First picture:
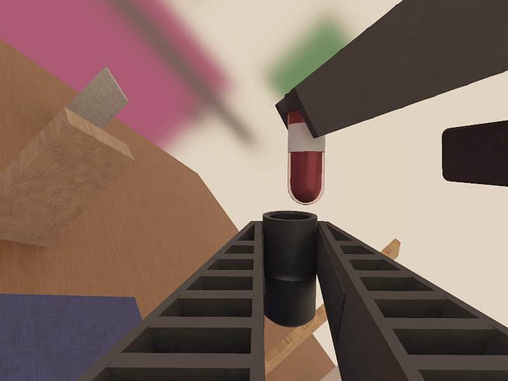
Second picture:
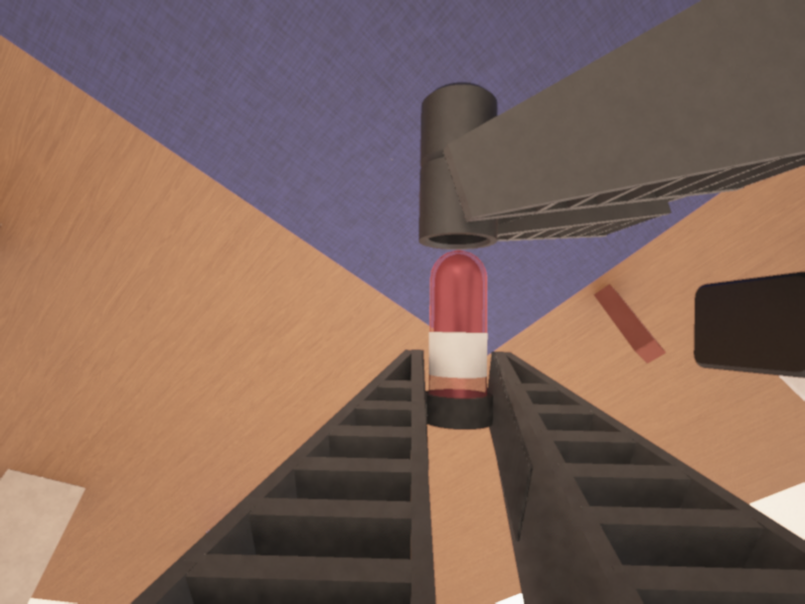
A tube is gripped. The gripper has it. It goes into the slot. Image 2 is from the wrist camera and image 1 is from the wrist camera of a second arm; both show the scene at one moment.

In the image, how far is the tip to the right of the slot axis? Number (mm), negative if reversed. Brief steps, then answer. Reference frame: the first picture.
Tip at [305, 204], slot at [289, 215]
Gap along the axis ≈ 3.7 mm
Pushed straight in, it lands at [305, 214]
Its miss has a component of 15.7 px right
Scale that way ≈ 2.74 px/mm
Offset = 15.7 / 2.74 = 5.7 mm
Answer: 5.7

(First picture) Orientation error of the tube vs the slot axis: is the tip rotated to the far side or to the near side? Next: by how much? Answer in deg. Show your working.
If it were straight, the tube would be seen about 82° from end-on
It's seen about 82° from end-on
Its rear end leans 82 - 82 = 0°
Answer: 0°

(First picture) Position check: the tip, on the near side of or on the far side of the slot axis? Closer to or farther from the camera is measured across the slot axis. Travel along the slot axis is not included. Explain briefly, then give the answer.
The first picture: tip at [305, 204], slot at [289, 215]
The second picture: tip at [458, 251], slot at [457, 241]
Let g be the gap along the axis, d the offset away from the first picture's camera, and s the offset to the right in the first picture
s ≈ 5.7 mm
In the first picture it looks 4.0 mm out along the axis: 0.98 g + 0.19 d - 0.01 s = 4.0
In the second picture it looks 0.3 mm across the axis (right is positive): -0.9 d + 0.43 s = 0.3
Solving: g = 3.7 mm, d = 2.4 mm
Answer: far side
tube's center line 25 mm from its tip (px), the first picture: [306, 136]
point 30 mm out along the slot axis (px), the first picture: [290, 132]
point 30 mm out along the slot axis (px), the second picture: [456, 361]
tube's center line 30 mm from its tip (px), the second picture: [457, 379]
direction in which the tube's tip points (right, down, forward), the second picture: [0.02, -1.00, 0.09]
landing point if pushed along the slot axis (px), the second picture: [458, 236]
